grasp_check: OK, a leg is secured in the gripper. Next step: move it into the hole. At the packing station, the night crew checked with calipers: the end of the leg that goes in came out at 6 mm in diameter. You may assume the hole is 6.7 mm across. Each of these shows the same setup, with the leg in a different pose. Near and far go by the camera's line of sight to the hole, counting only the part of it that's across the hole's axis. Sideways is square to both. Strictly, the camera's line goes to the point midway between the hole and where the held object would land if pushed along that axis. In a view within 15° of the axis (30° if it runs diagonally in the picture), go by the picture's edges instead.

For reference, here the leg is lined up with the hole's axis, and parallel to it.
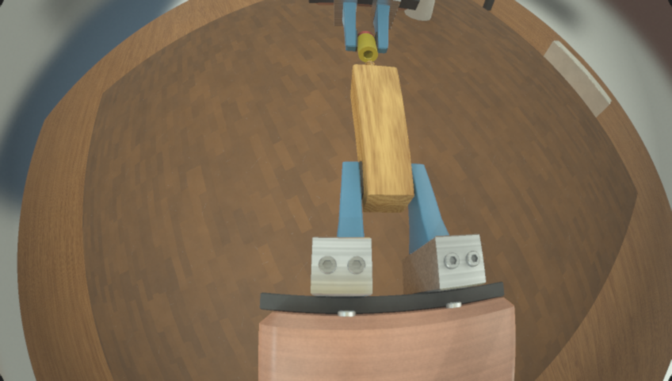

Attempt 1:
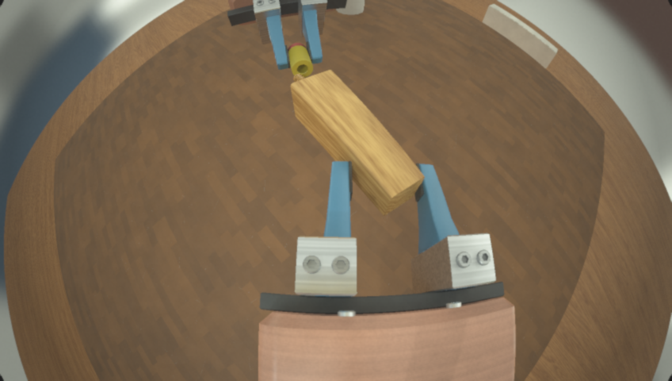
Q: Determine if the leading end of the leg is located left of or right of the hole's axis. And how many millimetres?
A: left, 4.5 mm
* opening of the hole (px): (302, 69)
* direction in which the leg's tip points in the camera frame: [-0.53, -0.74, 0.41]

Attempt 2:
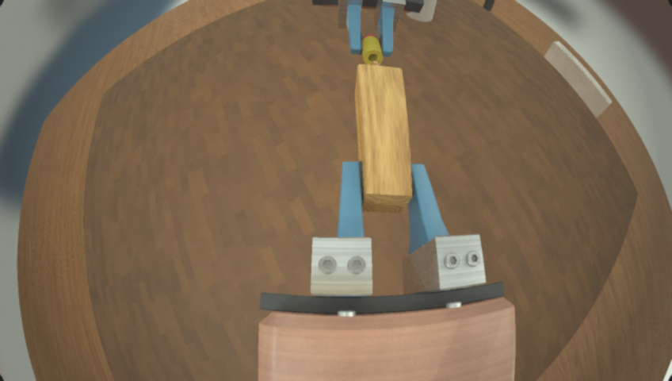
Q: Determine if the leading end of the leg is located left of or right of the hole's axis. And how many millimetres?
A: right, 0.7 mm
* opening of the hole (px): (373, 58)
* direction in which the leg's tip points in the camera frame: [0.06, -0.89, 0.45]

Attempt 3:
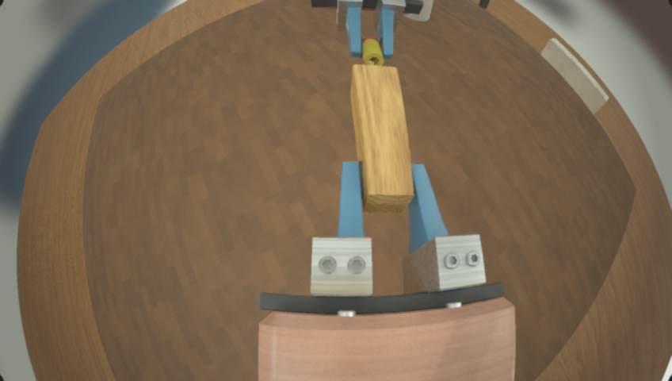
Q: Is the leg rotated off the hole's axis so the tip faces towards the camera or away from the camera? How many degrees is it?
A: 0°
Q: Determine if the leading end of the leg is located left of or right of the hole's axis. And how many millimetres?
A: left, 3.0 mm
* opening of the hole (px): (373, 61)
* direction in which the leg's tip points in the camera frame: [0.01, -0.89, 0.45]

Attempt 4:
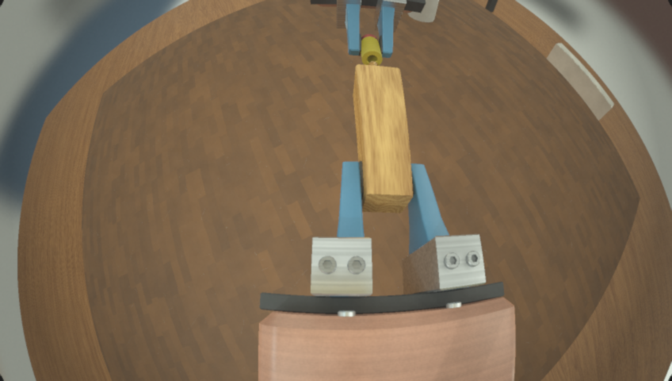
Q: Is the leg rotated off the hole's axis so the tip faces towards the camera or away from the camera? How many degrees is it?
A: 0°
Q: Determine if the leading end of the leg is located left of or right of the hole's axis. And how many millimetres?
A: right, 0.2 mm
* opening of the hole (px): (372, 59)
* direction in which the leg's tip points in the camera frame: [0.04, -0.89, 0.45]

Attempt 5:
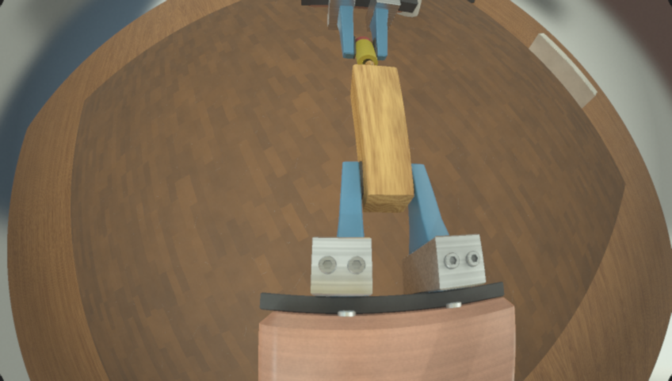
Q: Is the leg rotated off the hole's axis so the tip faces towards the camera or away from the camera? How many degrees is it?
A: away, 2°
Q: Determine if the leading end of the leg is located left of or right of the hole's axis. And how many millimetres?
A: right, 1.2 mm
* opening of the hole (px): (367, 63)
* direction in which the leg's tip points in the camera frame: [0.01, -0.89, 0.45]

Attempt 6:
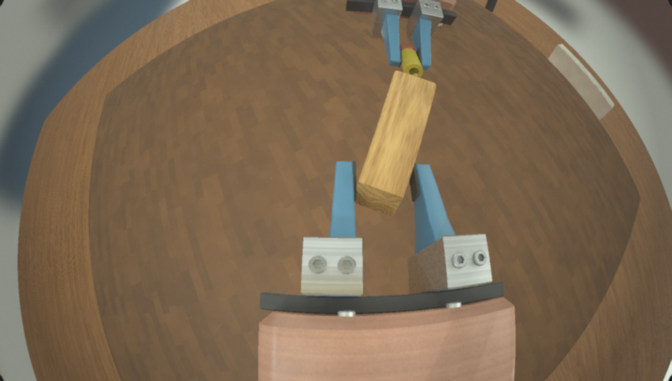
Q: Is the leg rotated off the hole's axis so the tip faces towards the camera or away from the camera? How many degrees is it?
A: away, 13°
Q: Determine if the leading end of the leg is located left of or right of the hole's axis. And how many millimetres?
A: left, 0.1 mm
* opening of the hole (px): (413, 72)
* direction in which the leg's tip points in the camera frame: [0.37, -0.81, 0.46]

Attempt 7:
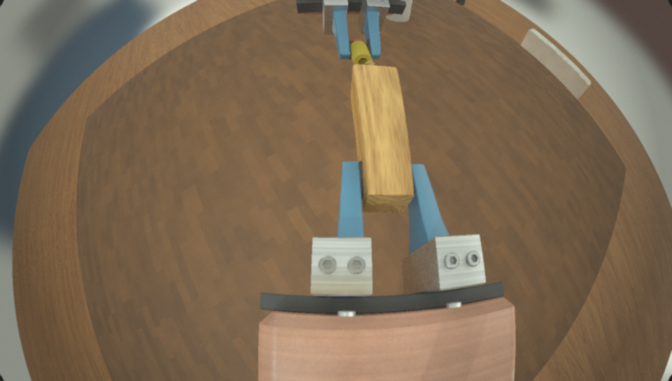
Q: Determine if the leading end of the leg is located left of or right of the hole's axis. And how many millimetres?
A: right, 3.8 mm
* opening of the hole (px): (363, 62)
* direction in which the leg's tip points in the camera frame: [0.01, -0.89, 0.45]
